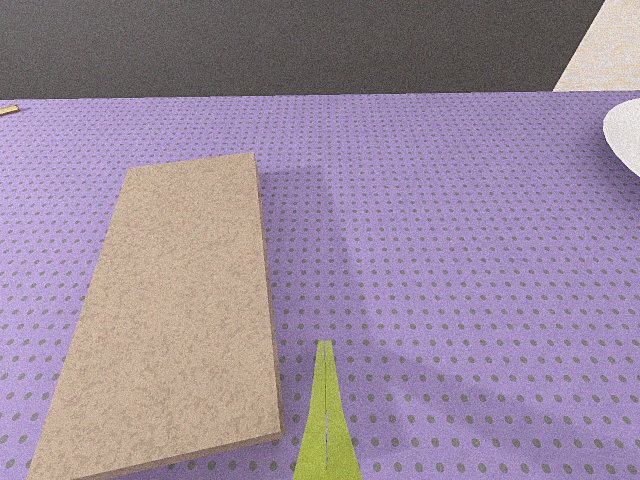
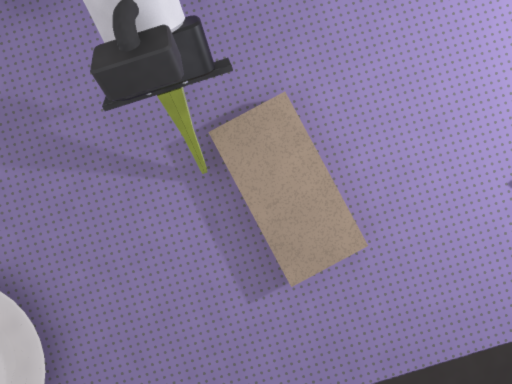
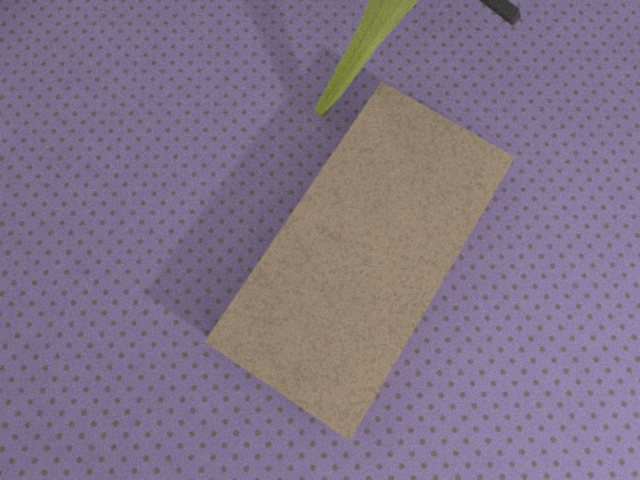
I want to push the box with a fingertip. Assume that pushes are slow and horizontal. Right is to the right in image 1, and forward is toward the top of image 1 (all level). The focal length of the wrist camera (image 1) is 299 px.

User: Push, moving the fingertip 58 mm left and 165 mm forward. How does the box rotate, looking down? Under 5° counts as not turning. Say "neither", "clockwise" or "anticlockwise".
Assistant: neither
